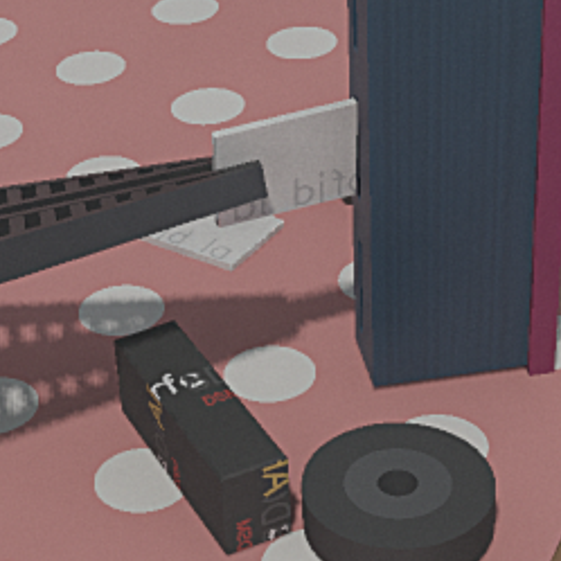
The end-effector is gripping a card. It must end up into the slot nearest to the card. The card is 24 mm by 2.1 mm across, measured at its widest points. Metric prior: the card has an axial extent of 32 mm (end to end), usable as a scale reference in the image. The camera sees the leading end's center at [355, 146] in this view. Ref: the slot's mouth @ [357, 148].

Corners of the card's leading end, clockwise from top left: [354, 98], [358, 103], [356, 194], [352, 188]
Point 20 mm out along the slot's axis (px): [267, 161]
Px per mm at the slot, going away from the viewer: 0.8
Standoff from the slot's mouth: 1.5 mm
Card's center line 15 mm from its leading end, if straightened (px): [286, 156]
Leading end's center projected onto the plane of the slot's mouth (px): [361, 145]

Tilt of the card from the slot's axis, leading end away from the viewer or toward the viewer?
Away

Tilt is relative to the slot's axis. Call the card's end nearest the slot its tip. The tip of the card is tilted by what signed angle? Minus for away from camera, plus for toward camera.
-9°

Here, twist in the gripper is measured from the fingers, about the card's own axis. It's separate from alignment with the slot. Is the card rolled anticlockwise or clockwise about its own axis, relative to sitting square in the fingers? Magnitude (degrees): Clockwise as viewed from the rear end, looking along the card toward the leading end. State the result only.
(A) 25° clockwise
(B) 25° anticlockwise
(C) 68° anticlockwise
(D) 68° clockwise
A

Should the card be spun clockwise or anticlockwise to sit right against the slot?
anticlockwise

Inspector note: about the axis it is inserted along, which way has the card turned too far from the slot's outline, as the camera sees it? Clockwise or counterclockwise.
clockwise

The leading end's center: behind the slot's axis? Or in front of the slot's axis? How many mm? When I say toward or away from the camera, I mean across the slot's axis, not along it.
Unclear from this view: somewhere between 16.0 mm in front and 4.0 mm in front. I'd look again from closer, or from another side.

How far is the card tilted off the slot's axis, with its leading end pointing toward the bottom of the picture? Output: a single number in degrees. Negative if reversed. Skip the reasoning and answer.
-6
